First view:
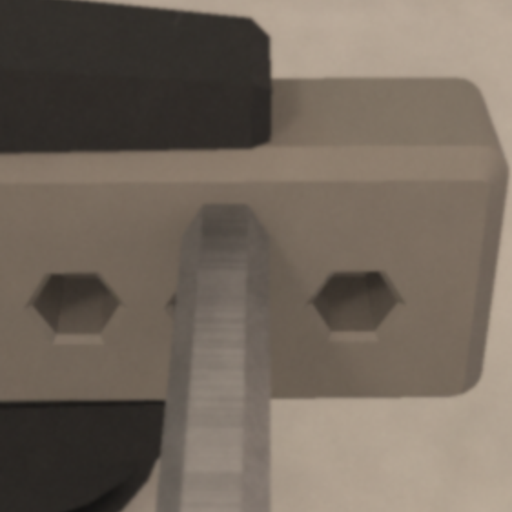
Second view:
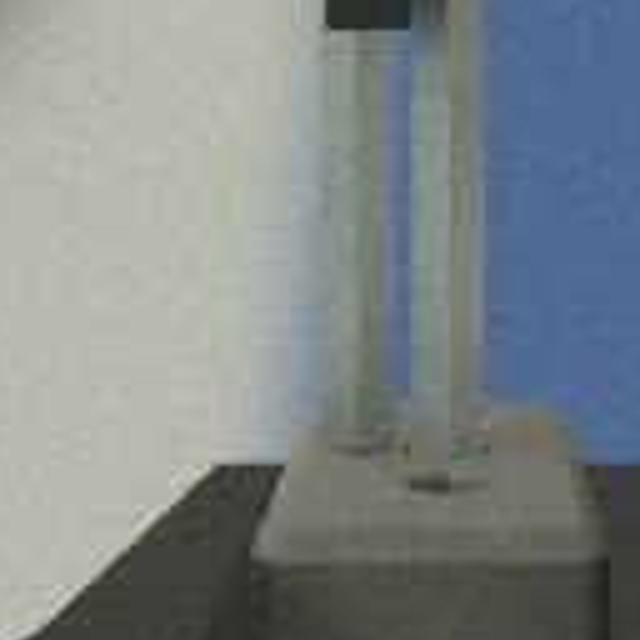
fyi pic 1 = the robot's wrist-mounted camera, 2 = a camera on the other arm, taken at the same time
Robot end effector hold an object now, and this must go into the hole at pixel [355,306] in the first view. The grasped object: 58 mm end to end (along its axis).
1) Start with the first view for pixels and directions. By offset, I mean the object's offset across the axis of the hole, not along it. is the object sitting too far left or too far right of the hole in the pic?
too far left
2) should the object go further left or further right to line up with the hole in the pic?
further right
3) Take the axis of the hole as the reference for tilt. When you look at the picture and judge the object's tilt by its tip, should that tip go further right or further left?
The tip should go further left.
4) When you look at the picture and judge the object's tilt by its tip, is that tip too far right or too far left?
The tip is too far right.
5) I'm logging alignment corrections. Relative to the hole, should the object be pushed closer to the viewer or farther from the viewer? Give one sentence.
It should be pushed farther from the viewer.
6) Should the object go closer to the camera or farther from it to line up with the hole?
Farther
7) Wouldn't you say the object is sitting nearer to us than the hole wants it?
Yes
